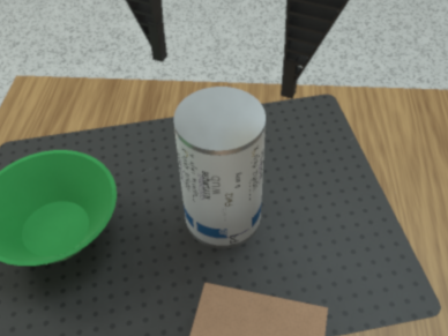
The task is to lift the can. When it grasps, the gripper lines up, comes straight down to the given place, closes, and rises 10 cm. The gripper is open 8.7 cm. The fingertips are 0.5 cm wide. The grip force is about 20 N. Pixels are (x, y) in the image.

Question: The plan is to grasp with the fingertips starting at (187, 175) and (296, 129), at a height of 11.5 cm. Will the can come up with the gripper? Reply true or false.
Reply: false
